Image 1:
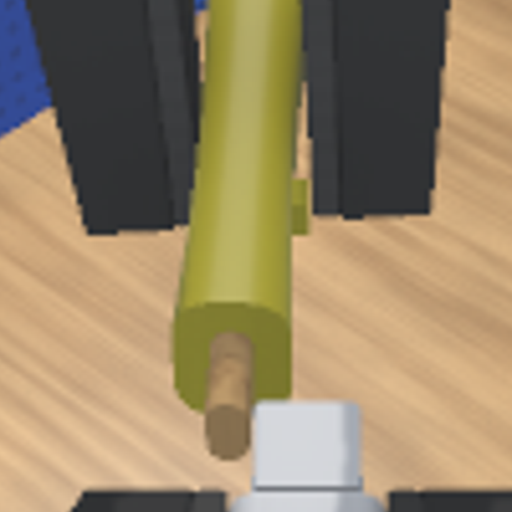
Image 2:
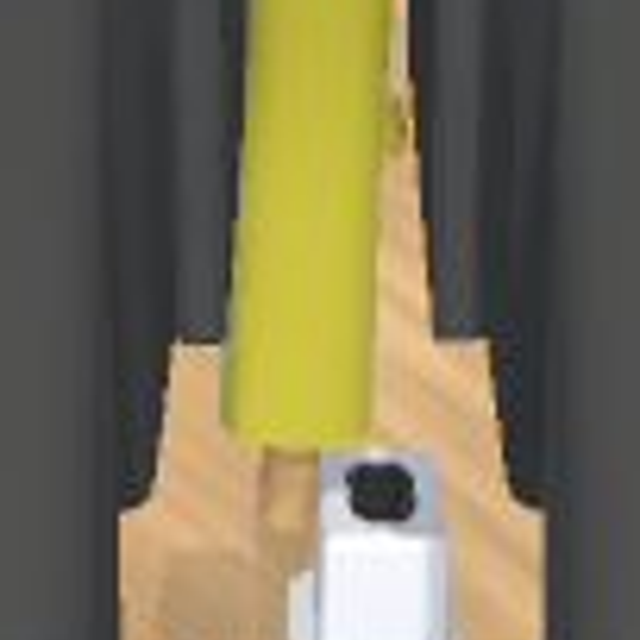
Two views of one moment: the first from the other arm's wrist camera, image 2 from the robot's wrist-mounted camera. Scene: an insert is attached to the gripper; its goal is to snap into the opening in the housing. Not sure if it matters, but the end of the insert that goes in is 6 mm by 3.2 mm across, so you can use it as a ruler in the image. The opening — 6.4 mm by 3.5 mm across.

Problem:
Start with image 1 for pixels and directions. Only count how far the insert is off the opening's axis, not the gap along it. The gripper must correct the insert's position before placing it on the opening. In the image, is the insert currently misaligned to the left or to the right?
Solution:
To the left

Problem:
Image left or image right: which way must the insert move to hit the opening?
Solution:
Image right

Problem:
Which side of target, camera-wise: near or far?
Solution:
Near.

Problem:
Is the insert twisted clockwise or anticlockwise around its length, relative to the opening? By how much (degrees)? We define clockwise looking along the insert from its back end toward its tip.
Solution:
0°

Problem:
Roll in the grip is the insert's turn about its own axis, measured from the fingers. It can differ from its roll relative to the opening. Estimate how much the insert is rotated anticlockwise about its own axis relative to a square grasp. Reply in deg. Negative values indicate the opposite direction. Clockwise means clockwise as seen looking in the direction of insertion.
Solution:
3

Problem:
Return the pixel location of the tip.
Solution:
[227, 433]

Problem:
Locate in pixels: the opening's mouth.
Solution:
[307, 450]

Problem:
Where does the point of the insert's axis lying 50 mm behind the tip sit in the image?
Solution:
[257, 24]

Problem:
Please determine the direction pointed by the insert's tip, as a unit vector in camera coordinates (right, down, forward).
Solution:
[-0.03, 0.79, -0.61]

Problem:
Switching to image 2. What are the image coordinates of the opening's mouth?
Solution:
[381, 491]

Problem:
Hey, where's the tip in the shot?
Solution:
[287, 503]

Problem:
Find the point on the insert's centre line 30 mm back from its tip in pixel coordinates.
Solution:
[316, 37]

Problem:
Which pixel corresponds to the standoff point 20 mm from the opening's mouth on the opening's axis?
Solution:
[394, 192]

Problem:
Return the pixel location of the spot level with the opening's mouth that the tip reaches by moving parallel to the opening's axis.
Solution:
[287, 506]

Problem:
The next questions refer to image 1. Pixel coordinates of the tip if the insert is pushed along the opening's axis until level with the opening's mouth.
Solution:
[227, 435]
